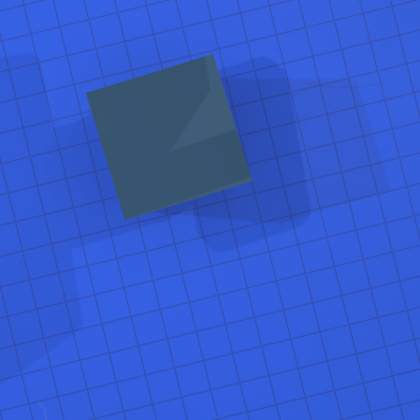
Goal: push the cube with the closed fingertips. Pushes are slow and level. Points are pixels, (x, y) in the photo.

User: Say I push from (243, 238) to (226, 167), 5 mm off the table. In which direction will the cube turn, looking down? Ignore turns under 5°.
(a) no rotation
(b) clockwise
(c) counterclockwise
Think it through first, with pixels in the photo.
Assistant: In the photo, it goes mostly up.
The center of mass is at (166, 140).
The push's line passes right of the center of mass.
Pushing up, right of the center of mass, turns it counterclockwise.
Answer: c
